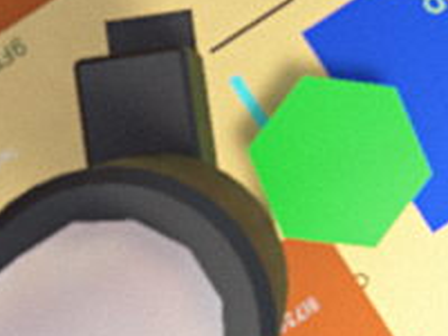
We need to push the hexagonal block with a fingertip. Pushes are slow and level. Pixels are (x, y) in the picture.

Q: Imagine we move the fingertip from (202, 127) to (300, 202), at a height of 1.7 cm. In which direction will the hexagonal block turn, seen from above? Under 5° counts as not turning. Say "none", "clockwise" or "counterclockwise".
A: counterclockwise
